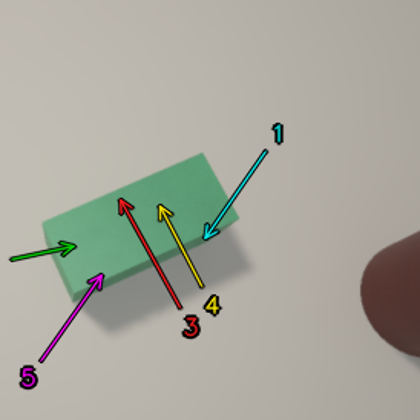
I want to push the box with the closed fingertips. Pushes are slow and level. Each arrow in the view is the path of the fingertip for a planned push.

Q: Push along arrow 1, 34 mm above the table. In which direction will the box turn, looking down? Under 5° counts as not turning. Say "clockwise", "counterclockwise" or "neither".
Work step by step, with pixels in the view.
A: The push goes from [265, 151] to [205, 238].
In the view, it goes mostly down.
The center of mass is at [133, 232]. Projected to the push's height, it's at [138, 223].
The push's line passes right of the center of mass.
Pushing down, right of the center of mass, turns it clockwise.
Answer: clockwise
